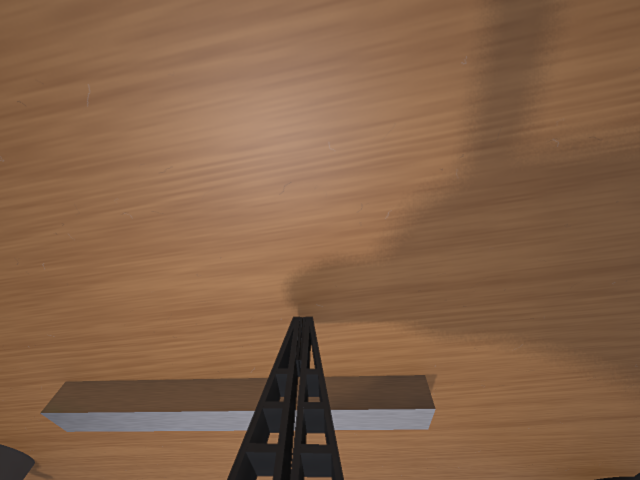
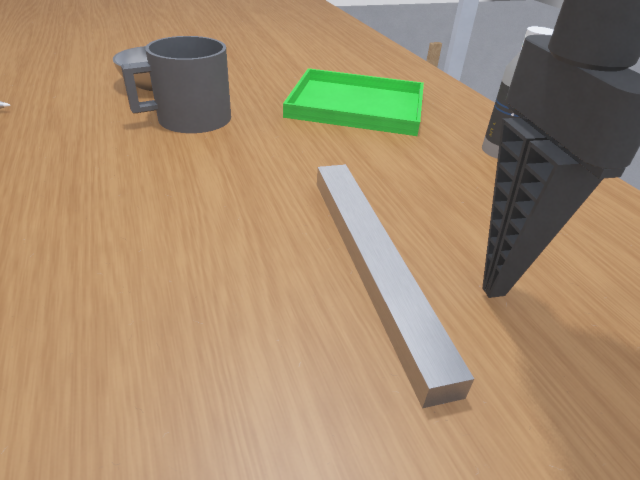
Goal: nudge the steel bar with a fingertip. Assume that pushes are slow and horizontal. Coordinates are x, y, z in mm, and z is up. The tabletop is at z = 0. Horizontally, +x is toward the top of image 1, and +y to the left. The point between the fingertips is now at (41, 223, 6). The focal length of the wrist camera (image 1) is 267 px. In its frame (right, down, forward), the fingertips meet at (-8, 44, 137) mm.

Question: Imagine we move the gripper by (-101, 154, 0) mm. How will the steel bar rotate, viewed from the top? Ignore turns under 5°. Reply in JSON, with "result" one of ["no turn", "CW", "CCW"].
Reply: {"result": "CCW"}
